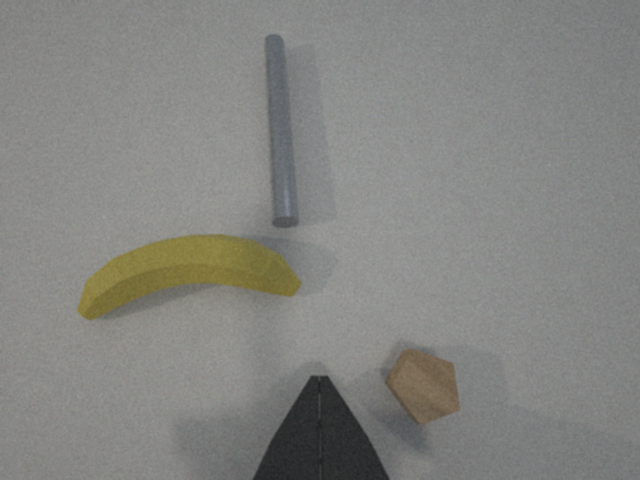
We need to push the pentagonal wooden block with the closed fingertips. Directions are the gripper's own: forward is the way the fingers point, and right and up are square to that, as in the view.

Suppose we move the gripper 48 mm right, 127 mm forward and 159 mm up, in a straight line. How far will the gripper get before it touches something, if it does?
All the way

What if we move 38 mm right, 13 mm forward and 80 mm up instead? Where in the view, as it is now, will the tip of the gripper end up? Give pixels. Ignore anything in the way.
[401, 225]
